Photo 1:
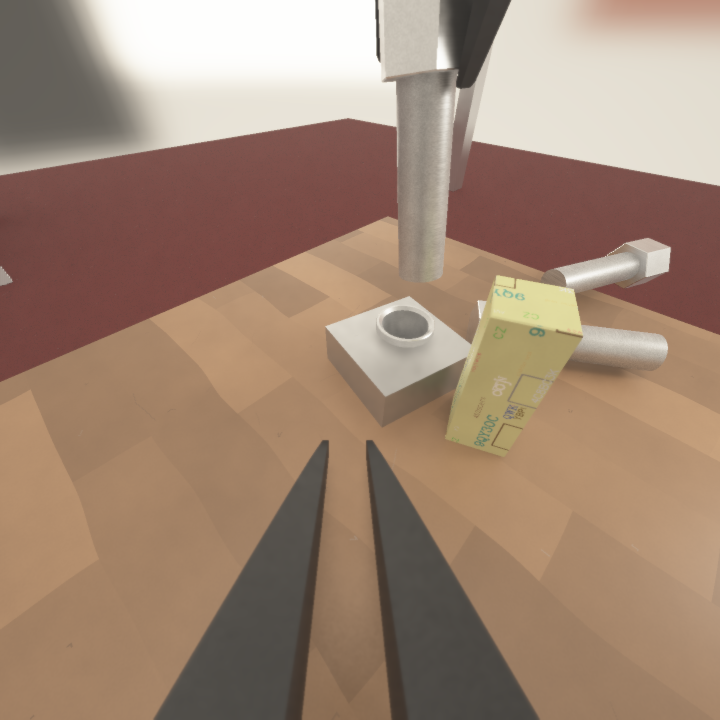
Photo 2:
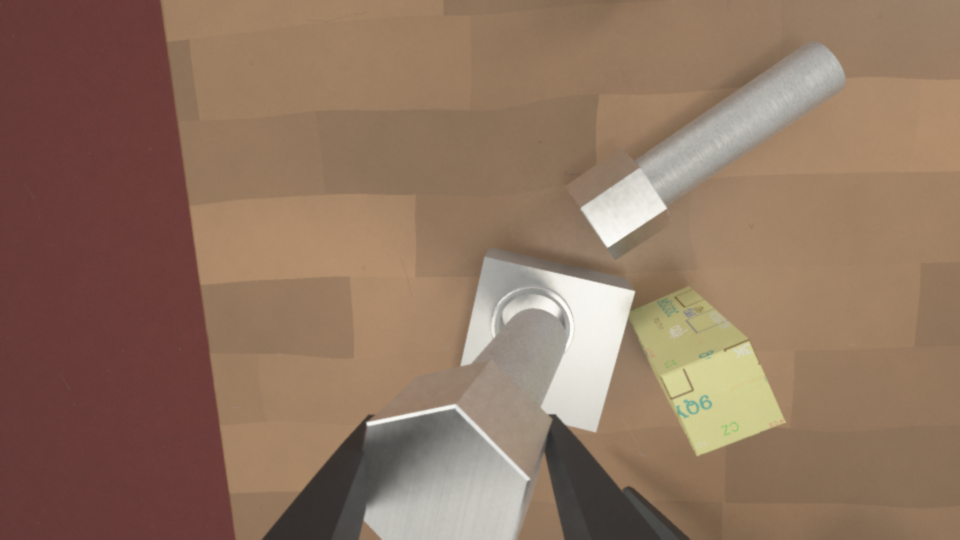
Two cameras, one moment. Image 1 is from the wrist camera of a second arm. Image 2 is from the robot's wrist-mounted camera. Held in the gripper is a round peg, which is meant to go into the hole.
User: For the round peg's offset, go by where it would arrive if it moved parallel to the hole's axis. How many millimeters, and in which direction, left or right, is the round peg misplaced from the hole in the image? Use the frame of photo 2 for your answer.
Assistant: 1.5 mm, right

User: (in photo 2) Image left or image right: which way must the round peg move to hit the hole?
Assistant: Image left

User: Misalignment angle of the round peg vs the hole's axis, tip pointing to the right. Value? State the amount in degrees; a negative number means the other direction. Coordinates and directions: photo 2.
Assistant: 9

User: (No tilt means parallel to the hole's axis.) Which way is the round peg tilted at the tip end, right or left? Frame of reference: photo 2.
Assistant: Right

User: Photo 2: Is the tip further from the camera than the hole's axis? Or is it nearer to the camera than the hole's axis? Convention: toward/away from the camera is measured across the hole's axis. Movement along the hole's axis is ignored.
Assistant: Nearer

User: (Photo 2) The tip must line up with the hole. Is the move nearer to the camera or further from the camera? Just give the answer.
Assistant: Further

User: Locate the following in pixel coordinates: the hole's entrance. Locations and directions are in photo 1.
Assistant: [405, 321]

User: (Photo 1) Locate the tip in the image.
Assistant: [420, 273]

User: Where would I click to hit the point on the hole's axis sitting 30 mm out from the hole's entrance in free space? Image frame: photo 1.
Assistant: [411, 277]

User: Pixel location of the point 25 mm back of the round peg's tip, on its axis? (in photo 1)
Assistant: [421, 226]

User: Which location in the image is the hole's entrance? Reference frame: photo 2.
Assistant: [532, 328]

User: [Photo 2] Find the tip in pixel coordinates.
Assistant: [535, 339]

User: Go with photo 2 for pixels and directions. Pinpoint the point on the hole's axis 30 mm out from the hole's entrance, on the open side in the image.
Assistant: [530, 350]

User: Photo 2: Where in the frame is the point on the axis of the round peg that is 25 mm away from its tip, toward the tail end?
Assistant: [521, 359]

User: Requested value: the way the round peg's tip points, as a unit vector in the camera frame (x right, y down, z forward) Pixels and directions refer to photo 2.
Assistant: [0.27, -0.17, 0.95]

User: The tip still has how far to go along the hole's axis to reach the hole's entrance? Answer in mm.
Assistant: 31.5 mm

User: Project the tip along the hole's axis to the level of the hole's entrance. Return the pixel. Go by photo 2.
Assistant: [536, 316]

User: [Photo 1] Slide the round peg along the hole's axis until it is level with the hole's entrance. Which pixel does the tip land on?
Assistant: [412, 319]
